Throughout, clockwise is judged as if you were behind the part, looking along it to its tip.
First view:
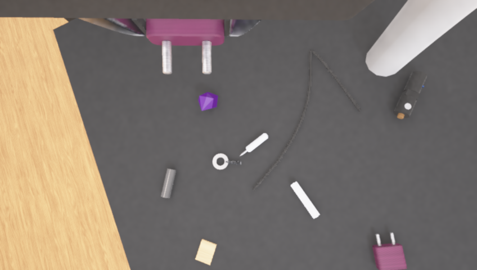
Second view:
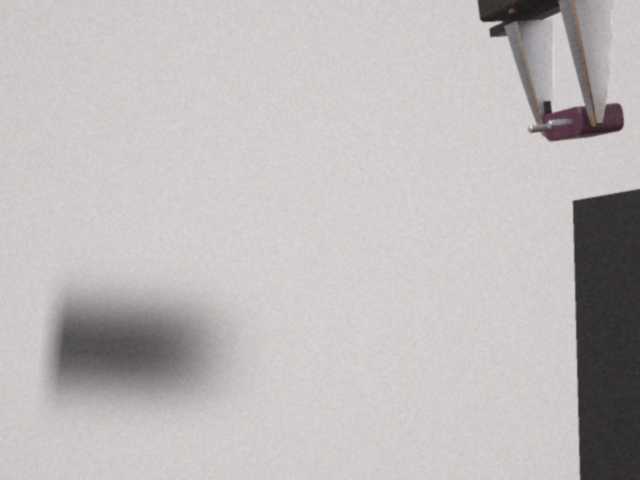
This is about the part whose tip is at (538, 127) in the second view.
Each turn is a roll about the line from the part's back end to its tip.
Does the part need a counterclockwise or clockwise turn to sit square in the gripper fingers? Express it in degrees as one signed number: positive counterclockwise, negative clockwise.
0
